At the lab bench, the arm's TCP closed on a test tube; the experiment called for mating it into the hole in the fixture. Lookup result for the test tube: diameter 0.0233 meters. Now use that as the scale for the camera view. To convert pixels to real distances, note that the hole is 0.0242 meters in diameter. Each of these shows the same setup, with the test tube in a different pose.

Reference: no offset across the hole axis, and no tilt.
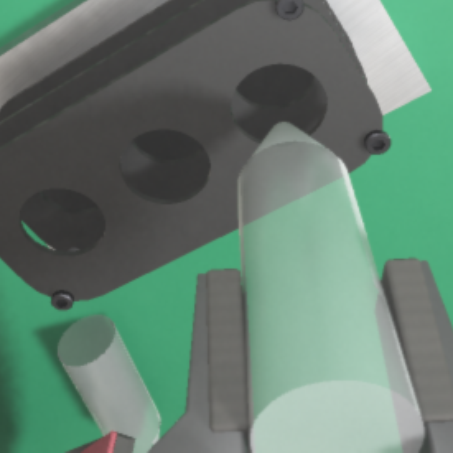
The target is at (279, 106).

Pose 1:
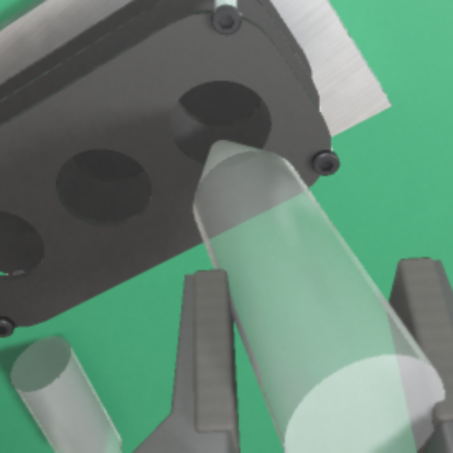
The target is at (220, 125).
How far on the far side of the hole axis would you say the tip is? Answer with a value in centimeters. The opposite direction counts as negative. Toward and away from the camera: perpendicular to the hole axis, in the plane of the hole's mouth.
0.5
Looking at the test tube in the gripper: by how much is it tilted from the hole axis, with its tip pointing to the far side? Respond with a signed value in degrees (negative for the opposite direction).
4
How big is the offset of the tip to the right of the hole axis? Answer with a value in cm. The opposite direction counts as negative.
0.0
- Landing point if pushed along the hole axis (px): (221, 141)
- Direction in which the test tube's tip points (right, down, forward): [-0.23, -0.36, 0.90]
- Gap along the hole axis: 0.4 cm

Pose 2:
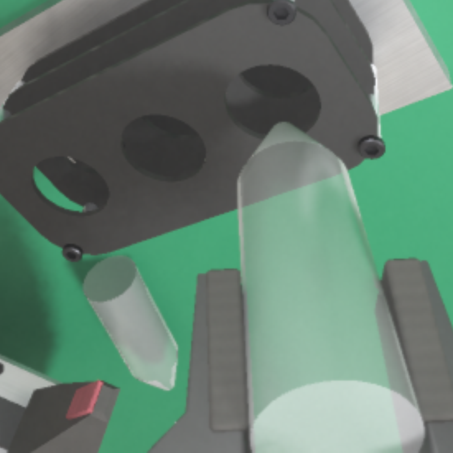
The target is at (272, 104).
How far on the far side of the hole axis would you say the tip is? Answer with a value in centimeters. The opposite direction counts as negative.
-0.1
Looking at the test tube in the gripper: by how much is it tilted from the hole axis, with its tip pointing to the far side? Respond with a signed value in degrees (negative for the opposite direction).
8
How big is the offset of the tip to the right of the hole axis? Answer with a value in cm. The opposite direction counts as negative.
0.4
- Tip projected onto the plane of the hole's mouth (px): (287, 101)
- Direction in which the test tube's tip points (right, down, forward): [0.01, -0.45, 0.89]
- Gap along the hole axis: 1.2 cm

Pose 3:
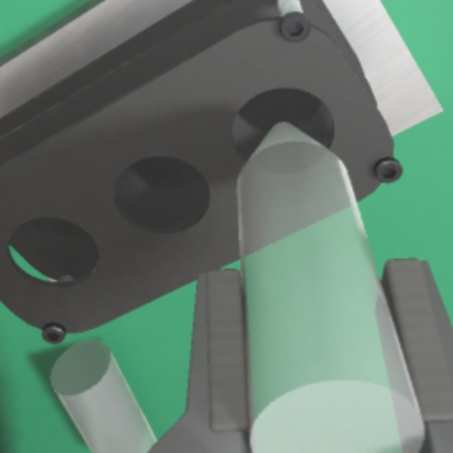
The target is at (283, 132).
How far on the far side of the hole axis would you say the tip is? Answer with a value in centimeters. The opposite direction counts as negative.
0.0
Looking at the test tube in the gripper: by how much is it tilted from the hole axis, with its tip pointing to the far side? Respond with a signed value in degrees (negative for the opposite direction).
0
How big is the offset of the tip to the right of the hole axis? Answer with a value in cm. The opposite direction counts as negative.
0.0
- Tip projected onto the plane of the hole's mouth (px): (282, 132)
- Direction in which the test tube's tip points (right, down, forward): [0.01, -0.45, 0.90]
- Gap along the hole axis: 0.0 cm

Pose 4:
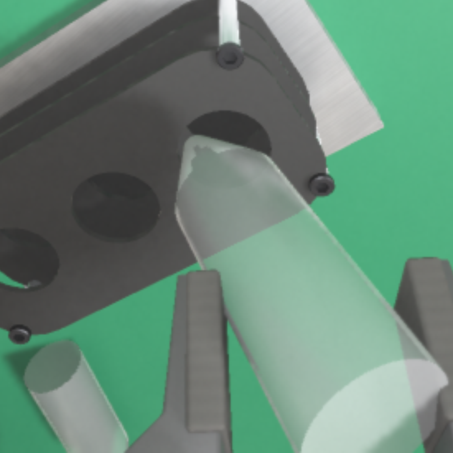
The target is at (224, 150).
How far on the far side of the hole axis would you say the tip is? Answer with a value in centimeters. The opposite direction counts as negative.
-1.0
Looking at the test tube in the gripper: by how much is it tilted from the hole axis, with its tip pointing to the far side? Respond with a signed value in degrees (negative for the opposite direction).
2
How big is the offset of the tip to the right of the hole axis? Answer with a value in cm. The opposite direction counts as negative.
-0.7
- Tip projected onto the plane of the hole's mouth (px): (196, 116)
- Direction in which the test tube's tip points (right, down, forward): [-0.34, -0.39, 0.86]
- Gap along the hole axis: 1.3 cm

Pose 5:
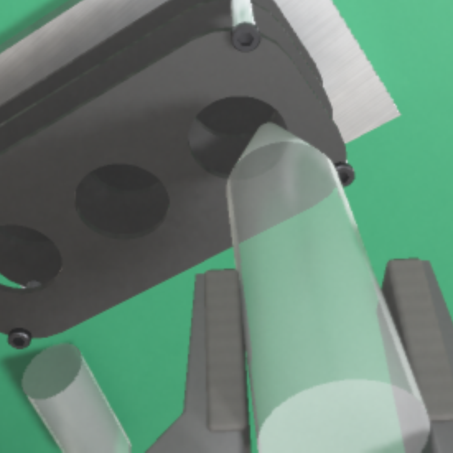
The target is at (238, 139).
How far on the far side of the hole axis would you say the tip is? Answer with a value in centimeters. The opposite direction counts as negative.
-0.2
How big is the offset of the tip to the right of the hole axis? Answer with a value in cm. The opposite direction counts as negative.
0.7
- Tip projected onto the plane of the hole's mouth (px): (267, 126)
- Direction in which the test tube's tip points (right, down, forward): [-0.04, -0.44, 0.90]
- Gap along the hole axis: 0.3 cm

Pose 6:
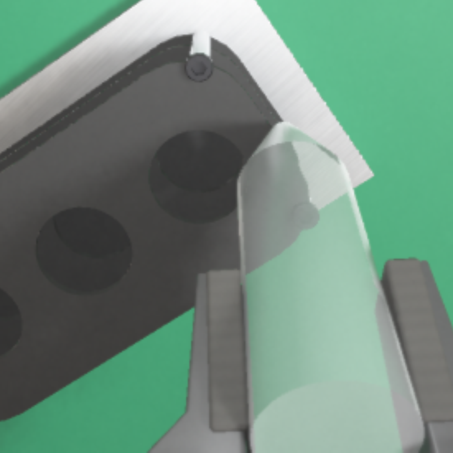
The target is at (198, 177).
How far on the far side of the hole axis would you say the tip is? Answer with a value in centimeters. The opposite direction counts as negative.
-1.0
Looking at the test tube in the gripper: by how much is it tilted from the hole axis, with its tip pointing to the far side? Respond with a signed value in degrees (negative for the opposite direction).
-14
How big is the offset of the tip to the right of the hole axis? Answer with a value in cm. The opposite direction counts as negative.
2.1
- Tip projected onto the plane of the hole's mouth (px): (282, 130)
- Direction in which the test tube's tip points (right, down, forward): [0.01, -0.45, 0.89]
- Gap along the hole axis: 0.1 cm

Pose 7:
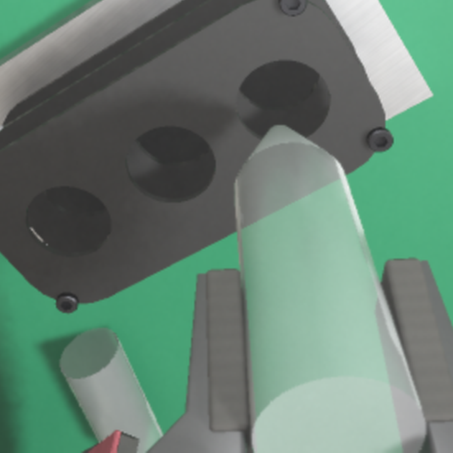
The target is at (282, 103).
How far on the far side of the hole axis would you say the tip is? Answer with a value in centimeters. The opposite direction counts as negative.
0.0
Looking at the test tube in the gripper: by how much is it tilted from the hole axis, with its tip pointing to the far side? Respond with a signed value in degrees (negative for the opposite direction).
-2
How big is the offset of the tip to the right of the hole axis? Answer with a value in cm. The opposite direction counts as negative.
-0.2
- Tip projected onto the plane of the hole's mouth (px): (274, 105)
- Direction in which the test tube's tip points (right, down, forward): [0.00, -0.43, 0.90]
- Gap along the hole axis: 1.5 cm
